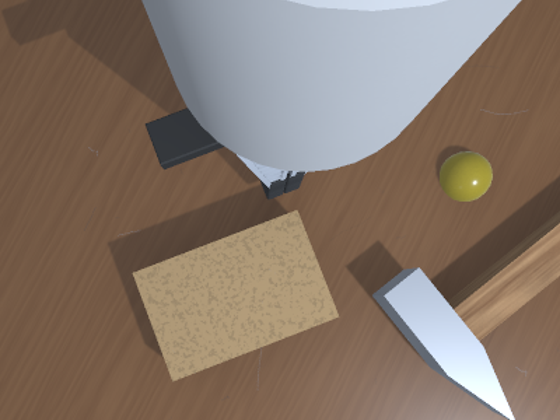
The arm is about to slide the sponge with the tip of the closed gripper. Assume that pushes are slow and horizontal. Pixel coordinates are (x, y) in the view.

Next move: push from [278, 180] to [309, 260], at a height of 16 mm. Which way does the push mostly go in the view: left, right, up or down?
down

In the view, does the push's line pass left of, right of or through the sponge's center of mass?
Right of it

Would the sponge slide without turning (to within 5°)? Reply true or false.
false
